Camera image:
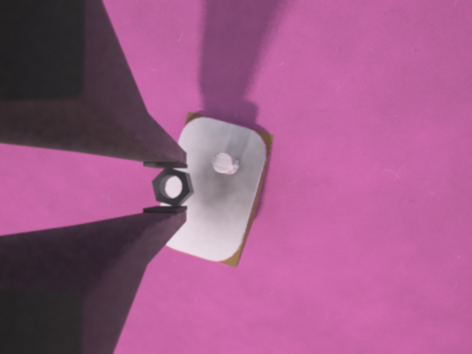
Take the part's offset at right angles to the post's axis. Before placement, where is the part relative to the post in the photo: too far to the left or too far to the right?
It's too far to the left.

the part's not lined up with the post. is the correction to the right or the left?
to the right

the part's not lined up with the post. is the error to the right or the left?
to the left

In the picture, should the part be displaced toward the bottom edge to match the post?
No
